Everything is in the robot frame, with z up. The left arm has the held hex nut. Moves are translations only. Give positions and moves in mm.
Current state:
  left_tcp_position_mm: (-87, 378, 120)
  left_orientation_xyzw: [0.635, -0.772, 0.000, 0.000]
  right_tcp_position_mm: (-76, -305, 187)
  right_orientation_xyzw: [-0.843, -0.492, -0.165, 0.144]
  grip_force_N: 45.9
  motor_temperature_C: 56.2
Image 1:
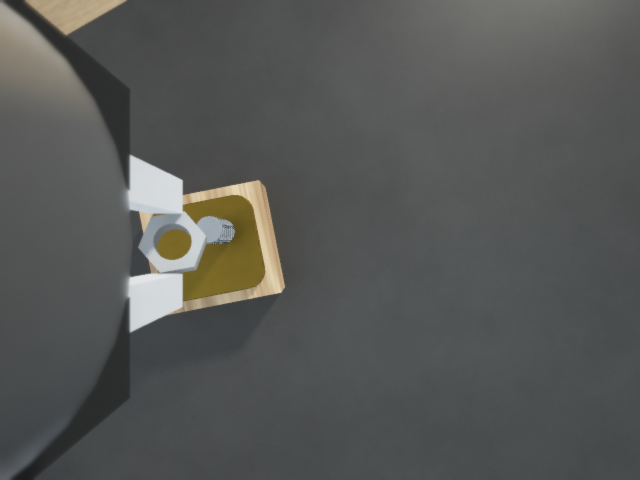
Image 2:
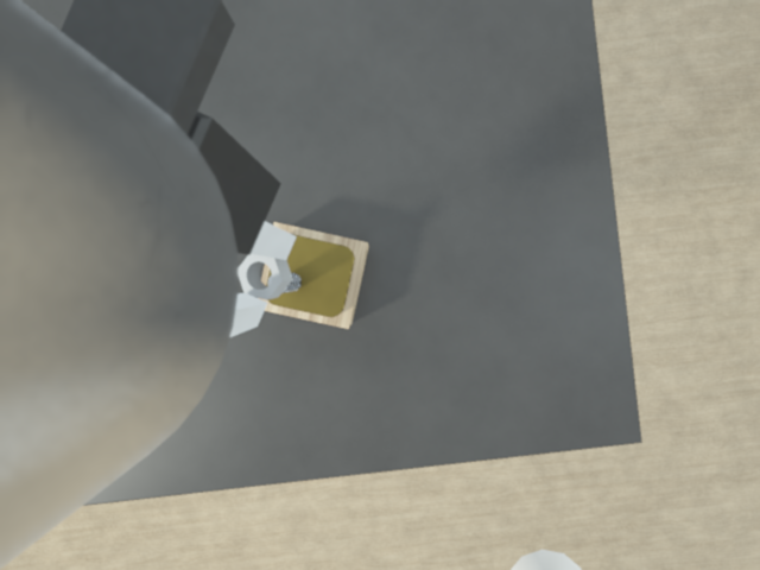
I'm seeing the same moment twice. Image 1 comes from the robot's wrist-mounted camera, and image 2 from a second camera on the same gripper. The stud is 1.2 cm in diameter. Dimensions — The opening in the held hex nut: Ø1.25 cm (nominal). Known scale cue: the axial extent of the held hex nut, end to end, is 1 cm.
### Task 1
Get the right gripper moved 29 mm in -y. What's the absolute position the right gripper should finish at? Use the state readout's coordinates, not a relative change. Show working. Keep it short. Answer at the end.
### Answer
Now at (-76, -305, 187)
Move by (0, -29, 0)
x: -76 + 0 = -76
y: -305 - 29 = -334
z: 187 + 0 = 187
Answer: (-76, -334, 187)
